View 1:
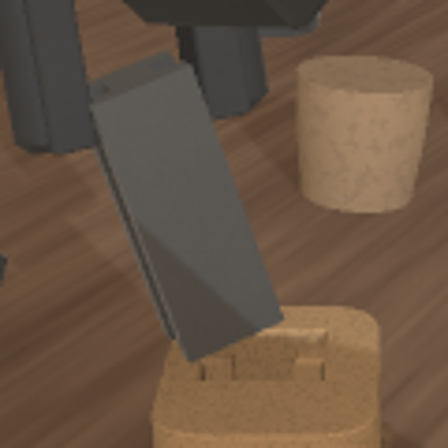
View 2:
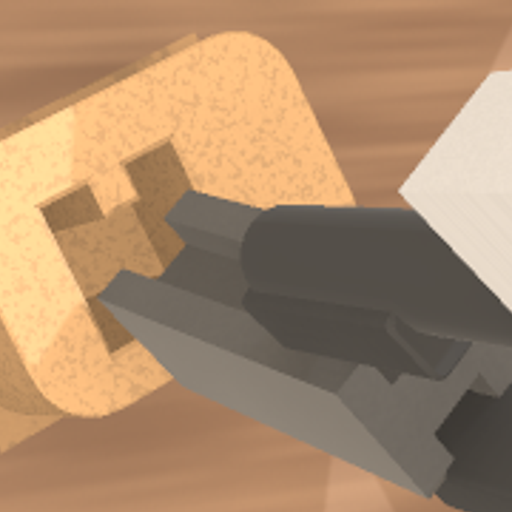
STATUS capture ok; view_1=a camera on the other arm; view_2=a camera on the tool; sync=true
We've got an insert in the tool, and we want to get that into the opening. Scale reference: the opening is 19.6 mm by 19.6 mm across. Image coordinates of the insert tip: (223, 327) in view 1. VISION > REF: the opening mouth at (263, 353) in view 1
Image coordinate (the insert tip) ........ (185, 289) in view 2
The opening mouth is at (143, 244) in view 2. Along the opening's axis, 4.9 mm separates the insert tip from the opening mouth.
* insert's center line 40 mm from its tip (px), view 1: (141, 110)
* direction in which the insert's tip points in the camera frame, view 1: [0.34, 0.91, 0.24]
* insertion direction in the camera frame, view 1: [0.05, 0.96, 0.28]
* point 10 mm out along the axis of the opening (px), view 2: (176, 237)
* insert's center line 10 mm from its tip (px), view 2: (230, 305)
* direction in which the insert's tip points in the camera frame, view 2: [-0.51, -0.17, 0.84]
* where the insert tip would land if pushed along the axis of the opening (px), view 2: (168, 291)
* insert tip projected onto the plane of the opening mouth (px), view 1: (224, 353)
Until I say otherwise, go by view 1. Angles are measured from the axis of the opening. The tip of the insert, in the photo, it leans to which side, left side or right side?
right
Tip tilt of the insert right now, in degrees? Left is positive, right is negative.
-16.6°
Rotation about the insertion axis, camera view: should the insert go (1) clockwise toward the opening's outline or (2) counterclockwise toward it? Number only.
1
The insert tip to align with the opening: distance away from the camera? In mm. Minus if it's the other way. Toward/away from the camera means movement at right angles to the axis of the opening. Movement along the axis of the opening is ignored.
-0.4
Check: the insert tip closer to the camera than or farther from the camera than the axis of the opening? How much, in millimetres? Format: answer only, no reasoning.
farther, 0.4 mm
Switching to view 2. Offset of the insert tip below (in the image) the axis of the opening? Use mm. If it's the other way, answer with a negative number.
6.2
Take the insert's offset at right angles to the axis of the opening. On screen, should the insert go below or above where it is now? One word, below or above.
above
